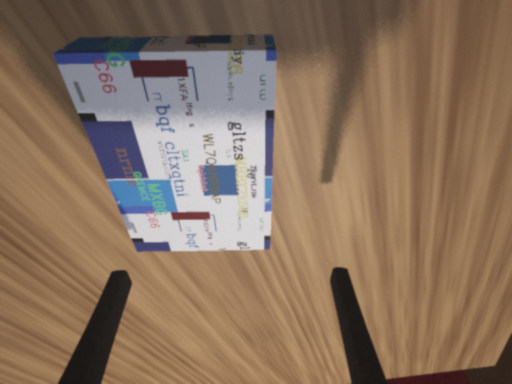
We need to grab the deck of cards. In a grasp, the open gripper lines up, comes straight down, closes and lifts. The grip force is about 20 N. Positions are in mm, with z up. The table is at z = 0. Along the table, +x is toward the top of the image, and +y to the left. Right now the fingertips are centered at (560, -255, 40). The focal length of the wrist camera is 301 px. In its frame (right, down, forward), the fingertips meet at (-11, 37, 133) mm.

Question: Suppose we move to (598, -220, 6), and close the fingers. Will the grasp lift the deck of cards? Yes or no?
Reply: No
